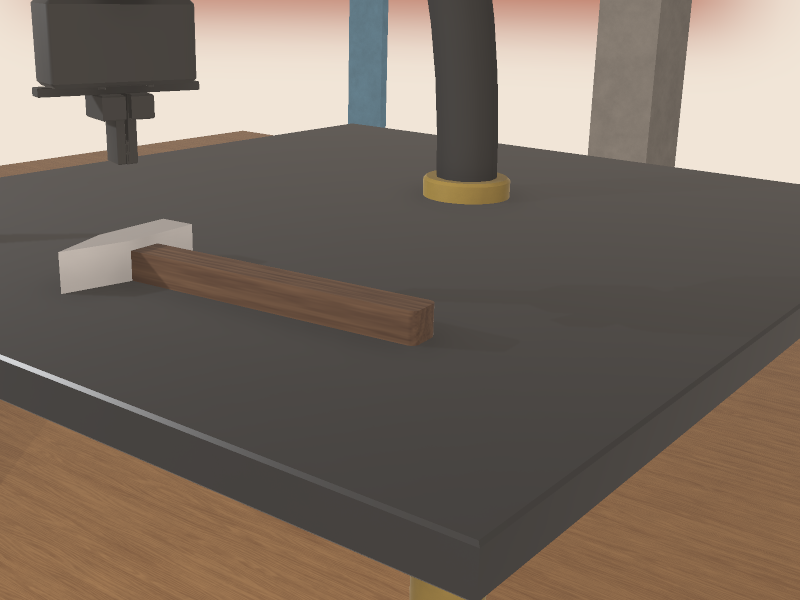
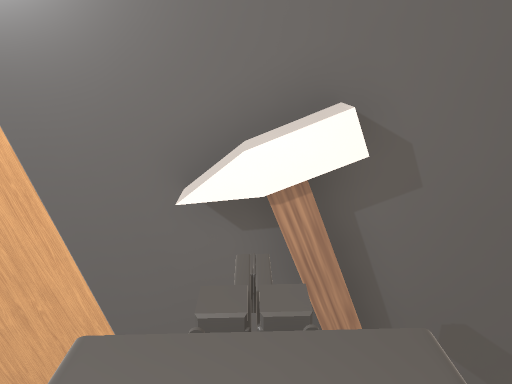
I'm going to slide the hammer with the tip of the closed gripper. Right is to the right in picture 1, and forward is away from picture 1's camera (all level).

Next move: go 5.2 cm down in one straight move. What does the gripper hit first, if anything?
Nothing
